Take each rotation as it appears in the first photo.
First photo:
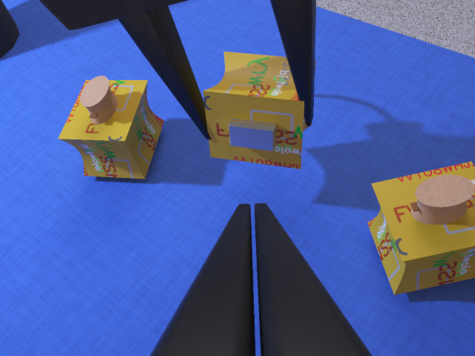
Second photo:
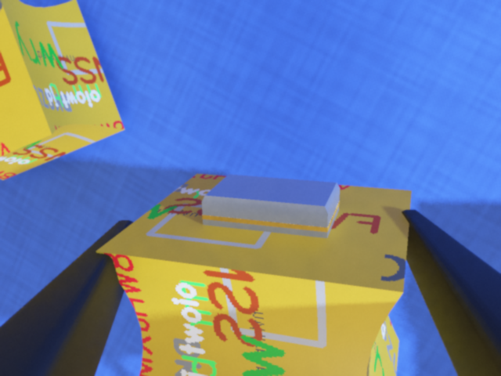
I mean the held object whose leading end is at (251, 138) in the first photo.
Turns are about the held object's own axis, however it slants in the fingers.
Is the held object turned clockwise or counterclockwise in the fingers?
clockwise
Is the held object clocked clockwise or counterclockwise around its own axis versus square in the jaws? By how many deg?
17° clockwise
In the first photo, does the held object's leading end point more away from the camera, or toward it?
toward
